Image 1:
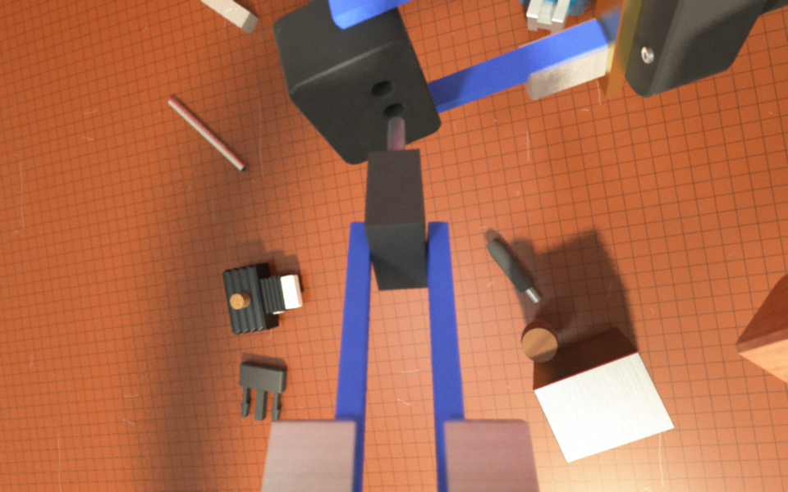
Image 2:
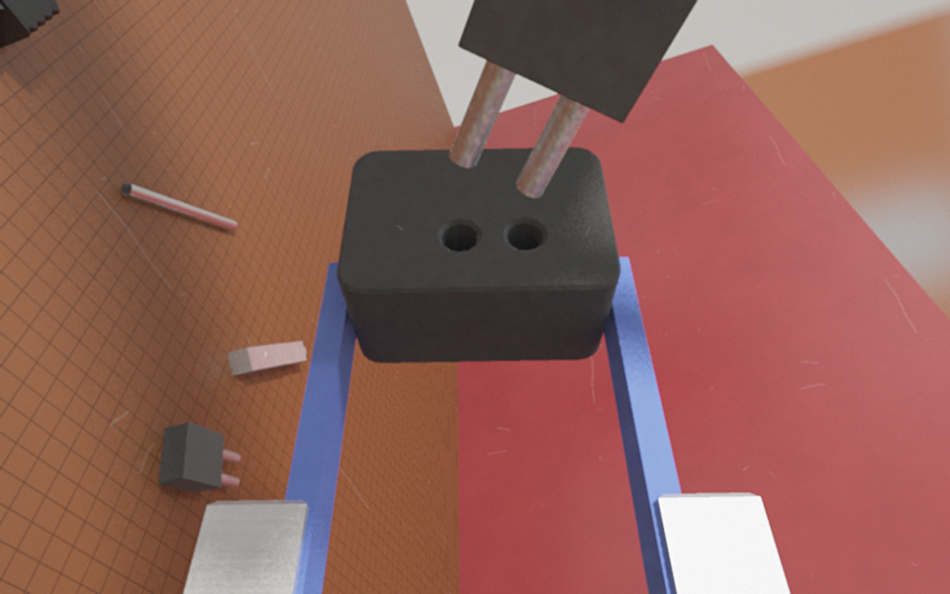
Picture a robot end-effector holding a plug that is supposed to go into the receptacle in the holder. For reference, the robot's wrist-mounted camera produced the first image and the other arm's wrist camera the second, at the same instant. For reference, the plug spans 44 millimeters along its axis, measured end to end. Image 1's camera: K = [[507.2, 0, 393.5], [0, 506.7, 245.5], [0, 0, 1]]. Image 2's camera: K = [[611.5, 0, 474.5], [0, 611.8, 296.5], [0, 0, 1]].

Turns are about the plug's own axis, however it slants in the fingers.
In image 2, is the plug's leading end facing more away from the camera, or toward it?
away
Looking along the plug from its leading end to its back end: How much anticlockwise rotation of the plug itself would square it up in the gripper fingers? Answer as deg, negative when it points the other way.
5
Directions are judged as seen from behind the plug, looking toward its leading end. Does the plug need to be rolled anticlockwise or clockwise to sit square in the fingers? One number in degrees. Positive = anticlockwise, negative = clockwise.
-5
